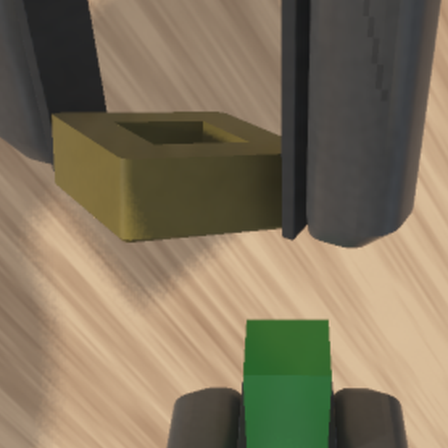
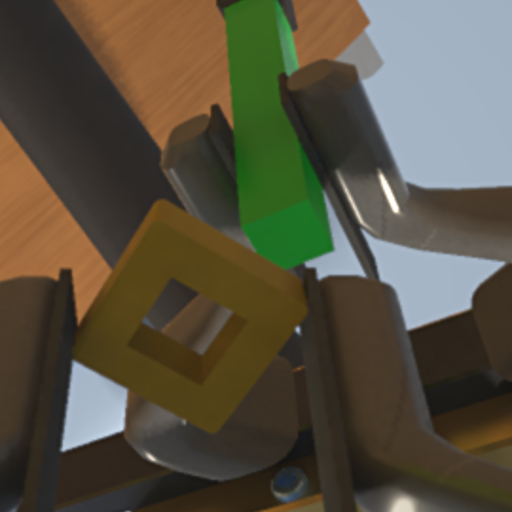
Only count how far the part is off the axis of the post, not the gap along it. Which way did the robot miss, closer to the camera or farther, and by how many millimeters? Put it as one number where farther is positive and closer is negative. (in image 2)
-1.4 mm

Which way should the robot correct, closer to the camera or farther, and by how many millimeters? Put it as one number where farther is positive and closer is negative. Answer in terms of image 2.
+1.4 mm

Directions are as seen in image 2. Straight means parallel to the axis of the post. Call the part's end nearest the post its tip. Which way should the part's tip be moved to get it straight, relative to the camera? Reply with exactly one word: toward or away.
toward

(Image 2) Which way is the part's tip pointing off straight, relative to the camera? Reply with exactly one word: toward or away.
away

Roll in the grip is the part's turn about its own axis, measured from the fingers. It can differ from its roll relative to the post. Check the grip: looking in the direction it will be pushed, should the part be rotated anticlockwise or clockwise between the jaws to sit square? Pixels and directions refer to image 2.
It should be rotated anticlockwise between the jaws.

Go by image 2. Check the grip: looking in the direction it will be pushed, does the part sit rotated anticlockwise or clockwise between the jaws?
It sits rotated clockwise between the jaws.

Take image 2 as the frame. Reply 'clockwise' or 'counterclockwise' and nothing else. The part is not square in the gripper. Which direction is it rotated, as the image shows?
clockwise

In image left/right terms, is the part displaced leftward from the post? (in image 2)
Yes

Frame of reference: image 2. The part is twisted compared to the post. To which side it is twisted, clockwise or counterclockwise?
Counterclockwise

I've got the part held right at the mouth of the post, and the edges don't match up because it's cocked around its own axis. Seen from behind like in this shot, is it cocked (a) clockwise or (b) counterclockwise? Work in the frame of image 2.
b

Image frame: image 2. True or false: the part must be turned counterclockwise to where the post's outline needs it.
False
